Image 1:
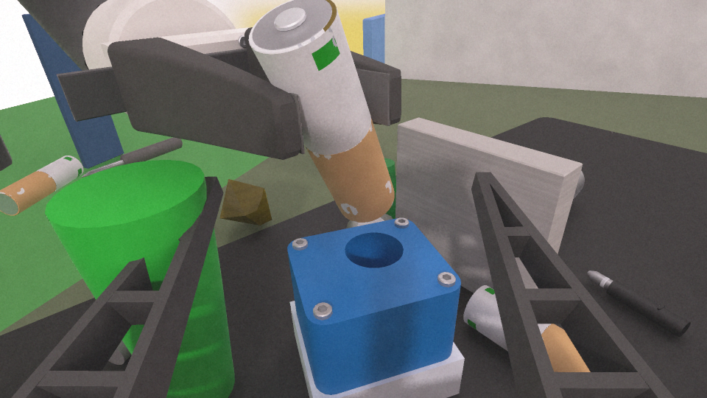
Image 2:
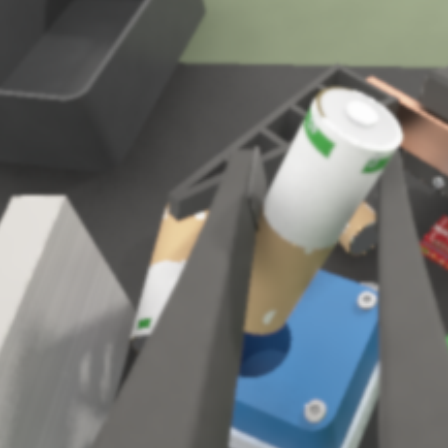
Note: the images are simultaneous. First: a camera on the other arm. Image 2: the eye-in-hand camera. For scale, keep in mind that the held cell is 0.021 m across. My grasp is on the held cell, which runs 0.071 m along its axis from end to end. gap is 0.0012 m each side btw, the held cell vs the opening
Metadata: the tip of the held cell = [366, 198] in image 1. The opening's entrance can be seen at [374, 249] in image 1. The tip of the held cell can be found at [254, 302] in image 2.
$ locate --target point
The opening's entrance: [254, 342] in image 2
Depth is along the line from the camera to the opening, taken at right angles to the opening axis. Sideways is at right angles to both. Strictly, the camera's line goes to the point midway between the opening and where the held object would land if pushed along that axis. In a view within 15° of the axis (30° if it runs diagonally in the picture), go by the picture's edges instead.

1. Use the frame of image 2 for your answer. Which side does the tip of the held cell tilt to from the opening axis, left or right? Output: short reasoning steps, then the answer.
Tip at [254, 302]
50 mm back along its center line: [324, 180]
If it were straight, that would be at [220, 190]
The difference has a component of 103.4 px right
At about 4.36 px/mm, that's 103.4 / 4.36 = 23.7 mm
Its top leans asin(23.7 / 50) = 28° that way, so its tip points left
Answer: Left
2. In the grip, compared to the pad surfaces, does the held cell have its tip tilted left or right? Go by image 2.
Left
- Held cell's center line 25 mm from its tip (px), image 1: [347, 153]
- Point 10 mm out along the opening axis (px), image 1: [373, 228]
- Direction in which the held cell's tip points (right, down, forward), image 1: [0.26, 0.56, 0.79]
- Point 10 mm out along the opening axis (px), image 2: [249, 327]
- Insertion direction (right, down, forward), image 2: [0.00, 0.66, 0.75]
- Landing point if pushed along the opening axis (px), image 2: [266, 341]
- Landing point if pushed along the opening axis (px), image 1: [367, 253]
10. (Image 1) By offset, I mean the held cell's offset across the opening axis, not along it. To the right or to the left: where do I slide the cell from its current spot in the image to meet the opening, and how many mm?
To the right, 2.7 mm
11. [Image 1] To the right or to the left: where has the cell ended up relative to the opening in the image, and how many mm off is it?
To the left, 2.7 mm
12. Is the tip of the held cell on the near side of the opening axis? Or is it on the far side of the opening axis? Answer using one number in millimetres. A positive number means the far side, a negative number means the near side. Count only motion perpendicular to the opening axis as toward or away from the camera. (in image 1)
-2.5
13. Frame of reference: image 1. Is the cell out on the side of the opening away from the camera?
No
